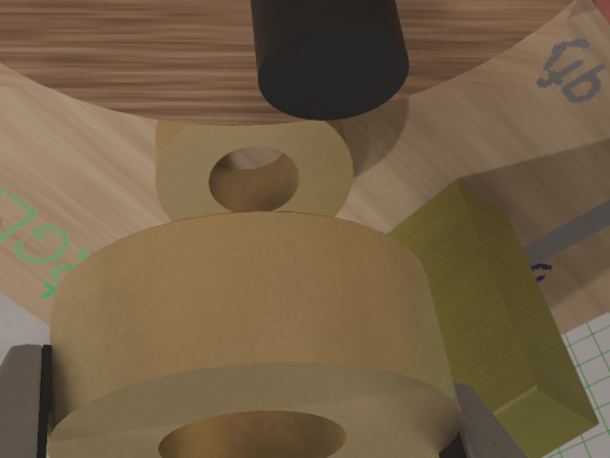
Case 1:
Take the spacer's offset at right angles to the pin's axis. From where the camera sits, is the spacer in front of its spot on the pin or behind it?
behind
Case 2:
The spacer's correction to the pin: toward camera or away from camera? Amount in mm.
Toward camera, 10.3 mm.
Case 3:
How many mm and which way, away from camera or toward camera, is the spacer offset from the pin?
10.3 mm away from the camera.
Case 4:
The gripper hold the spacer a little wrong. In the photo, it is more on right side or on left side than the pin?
Left side
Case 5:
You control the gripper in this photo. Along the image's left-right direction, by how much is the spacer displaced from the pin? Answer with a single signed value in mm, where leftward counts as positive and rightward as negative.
+16.8 mm
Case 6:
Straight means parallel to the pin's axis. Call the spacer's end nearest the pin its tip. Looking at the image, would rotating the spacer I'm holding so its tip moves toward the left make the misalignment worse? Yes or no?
Yes
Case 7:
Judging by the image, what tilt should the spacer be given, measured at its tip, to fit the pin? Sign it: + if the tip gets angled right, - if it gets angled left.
2°
